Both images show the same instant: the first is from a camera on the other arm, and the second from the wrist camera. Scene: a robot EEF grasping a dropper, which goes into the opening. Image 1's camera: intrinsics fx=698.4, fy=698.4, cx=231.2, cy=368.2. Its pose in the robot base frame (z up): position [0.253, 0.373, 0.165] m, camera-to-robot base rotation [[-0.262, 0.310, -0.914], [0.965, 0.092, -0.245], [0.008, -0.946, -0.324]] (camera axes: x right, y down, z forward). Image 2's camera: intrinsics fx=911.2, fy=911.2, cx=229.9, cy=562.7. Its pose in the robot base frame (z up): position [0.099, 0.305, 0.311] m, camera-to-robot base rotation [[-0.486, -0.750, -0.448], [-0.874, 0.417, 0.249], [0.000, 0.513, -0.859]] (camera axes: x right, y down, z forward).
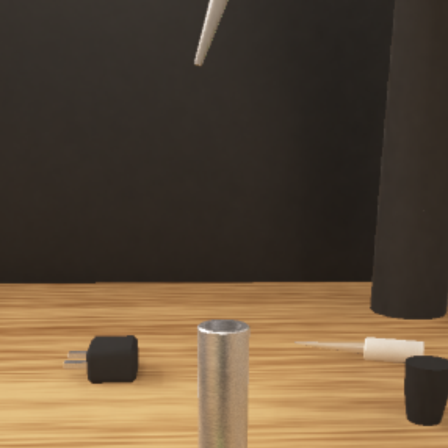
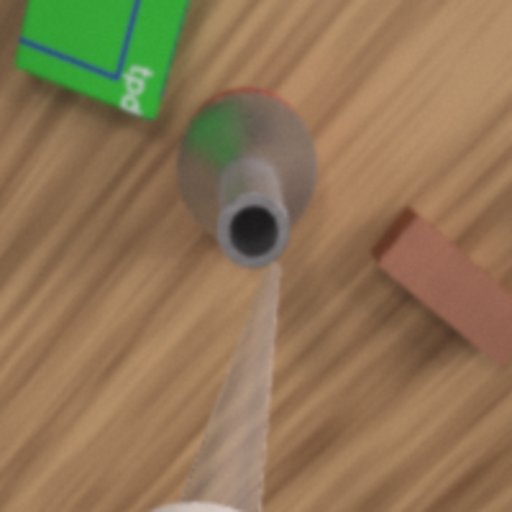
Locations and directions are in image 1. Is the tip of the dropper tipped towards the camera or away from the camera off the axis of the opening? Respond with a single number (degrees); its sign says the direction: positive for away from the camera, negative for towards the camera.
-7

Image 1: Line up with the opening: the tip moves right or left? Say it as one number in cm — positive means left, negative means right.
-0.69

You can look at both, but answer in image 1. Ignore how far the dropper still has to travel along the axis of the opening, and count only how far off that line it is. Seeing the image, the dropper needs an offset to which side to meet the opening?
The right

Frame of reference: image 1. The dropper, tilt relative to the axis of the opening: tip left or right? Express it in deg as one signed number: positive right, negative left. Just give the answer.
-19

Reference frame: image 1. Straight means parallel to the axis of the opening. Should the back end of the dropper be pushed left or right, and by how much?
Left, 19°

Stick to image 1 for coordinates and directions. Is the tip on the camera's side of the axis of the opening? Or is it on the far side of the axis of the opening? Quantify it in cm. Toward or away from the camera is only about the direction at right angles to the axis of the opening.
camera's side, 0.51 cm

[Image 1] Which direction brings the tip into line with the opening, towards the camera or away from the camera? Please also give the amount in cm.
away, 0.51 cm
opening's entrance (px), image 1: [223, 325]
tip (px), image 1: [197, 65]
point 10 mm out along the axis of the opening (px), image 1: [223, 291]
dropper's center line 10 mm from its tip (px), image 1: [210, 24]
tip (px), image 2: [273, 267]
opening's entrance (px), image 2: [253, 231]
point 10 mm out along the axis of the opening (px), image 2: [254, 241]
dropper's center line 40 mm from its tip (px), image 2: [230, 462]
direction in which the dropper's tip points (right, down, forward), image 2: [0.15, -0.75, 0.64]
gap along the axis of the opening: 6.96 cm
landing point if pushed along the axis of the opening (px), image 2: [259, 188]
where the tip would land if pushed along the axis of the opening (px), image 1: [199, 330]

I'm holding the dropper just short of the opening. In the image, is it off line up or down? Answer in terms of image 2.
up

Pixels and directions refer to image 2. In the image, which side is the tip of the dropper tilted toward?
Right
